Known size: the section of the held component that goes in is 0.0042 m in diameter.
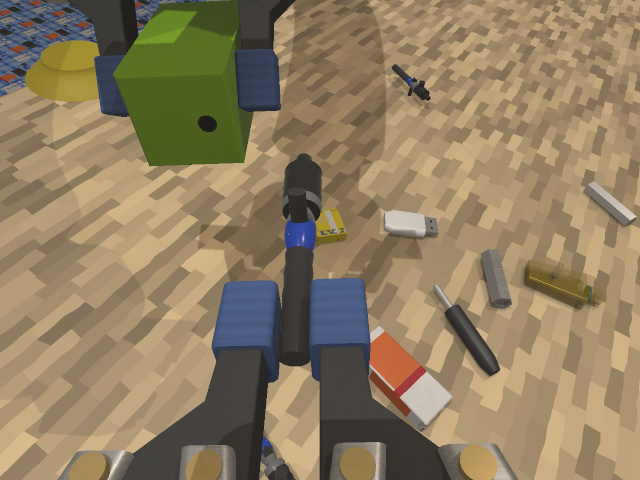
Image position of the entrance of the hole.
(207, 123)
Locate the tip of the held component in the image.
(304, 159)
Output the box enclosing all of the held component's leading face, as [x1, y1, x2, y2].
[296, 153, 311, 165]
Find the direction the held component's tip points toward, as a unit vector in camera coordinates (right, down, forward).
[0.01, -0.74, 0.67]
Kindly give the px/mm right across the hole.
4.1
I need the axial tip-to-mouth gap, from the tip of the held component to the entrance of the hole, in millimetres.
1.3 mm
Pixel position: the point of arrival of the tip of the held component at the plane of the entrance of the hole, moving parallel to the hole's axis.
(304, 156)
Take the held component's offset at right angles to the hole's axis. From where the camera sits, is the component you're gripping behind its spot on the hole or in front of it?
Behind
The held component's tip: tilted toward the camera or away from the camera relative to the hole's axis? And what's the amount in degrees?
toward, 1°
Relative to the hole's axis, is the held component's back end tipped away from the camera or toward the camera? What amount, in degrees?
away, 1°
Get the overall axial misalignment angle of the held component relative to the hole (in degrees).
1°
